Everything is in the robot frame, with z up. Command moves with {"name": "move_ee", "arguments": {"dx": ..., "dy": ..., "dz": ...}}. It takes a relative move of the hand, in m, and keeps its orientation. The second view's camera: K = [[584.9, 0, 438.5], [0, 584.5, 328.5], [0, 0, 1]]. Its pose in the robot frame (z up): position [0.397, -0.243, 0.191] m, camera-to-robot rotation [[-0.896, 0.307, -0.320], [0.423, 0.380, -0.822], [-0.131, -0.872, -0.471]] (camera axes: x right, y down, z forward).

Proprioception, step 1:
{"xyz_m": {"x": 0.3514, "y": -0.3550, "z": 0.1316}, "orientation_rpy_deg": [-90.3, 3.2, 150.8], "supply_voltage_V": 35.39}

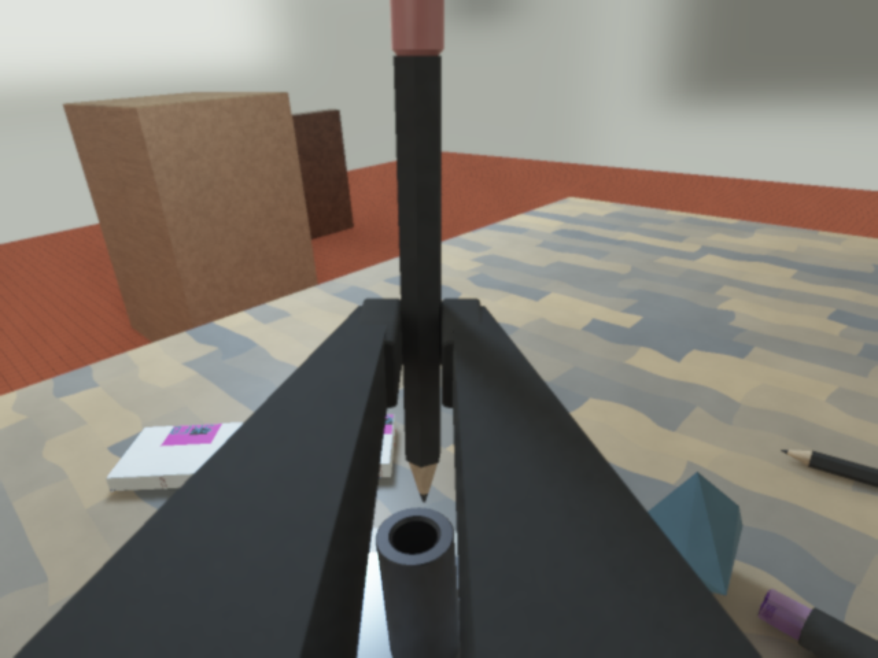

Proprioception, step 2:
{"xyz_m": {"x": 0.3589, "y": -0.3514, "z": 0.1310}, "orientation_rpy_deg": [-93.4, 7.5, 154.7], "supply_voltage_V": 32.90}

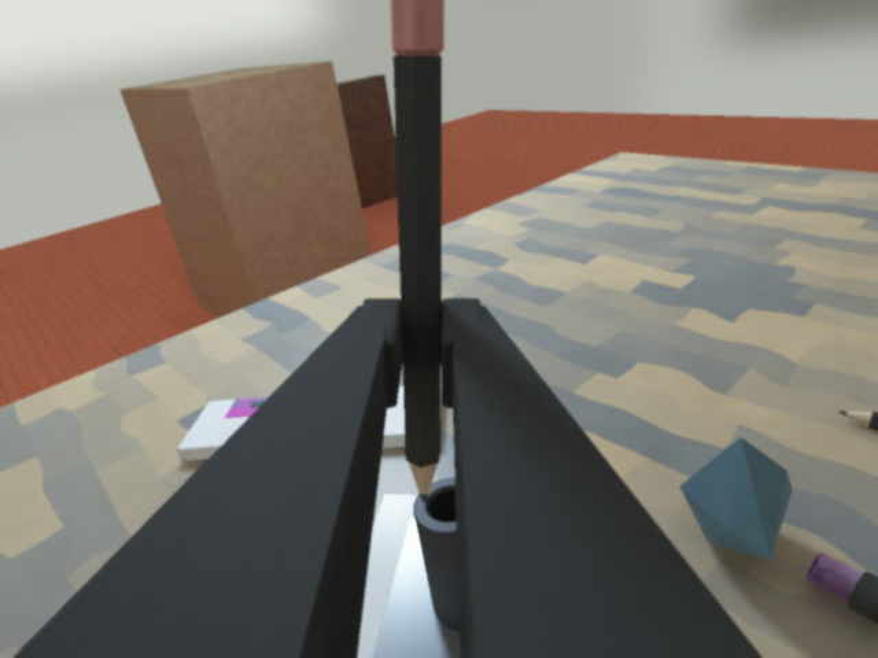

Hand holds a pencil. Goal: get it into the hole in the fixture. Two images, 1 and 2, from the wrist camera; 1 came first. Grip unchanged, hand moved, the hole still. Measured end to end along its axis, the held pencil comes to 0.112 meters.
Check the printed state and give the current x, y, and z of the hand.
{"x": 0.3589, "y": -0.3514, "z": 0.1310}

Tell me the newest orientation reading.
[-93.4, 7.5, 154.7]

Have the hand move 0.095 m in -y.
{"name": "move_ee", "arguments": {"dx": 0.0000, "dy": -0.0950, "dz": 0.0000}}
